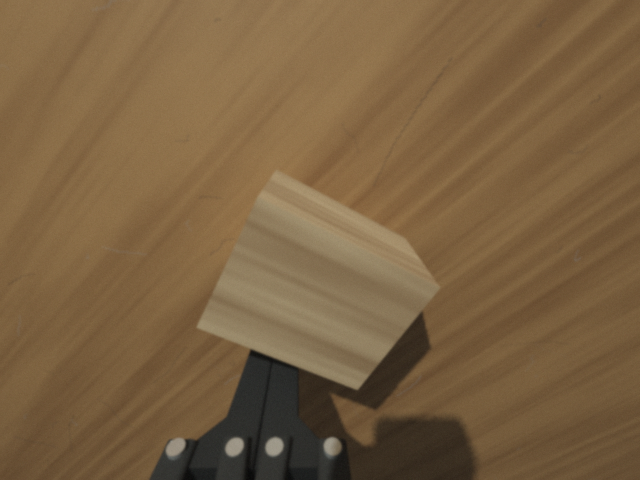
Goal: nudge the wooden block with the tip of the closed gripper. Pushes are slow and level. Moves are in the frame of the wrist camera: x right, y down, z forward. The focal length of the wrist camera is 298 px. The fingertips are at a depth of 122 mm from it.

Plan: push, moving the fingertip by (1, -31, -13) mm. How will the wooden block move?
It slides, and turns clockwise by about 10° (seen from above).
